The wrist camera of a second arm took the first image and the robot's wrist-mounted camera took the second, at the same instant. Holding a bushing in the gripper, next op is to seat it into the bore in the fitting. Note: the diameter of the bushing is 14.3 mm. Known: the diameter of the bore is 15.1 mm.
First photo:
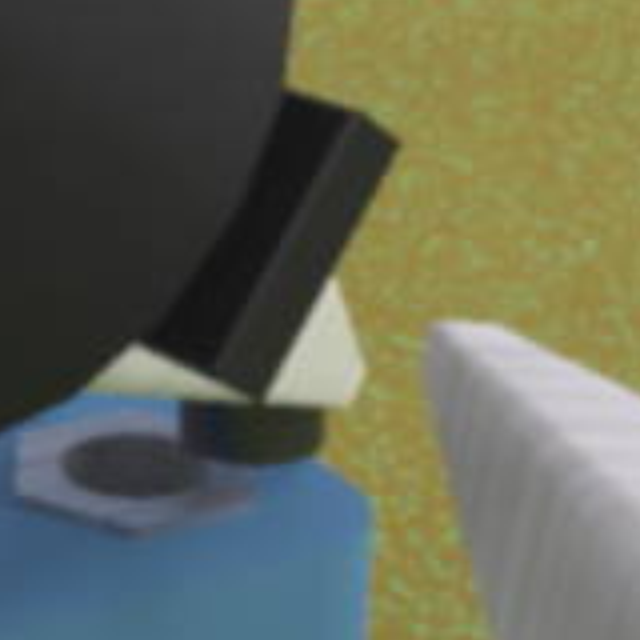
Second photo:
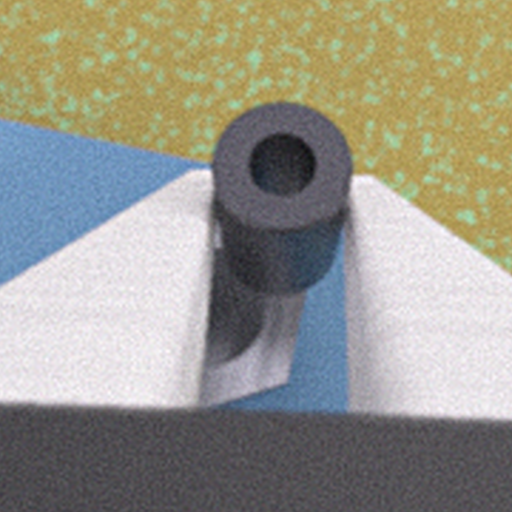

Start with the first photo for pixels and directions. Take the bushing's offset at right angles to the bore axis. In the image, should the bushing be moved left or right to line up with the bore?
Left

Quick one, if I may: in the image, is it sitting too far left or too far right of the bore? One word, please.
right

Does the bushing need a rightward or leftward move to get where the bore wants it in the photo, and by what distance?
Leftward, 11.3 mm

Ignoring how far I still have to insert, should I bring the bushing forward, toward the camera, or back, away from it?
I should bring it back.

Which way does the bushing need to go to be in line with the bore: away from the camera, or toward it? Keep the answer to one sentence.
It needs to go away from the camera.
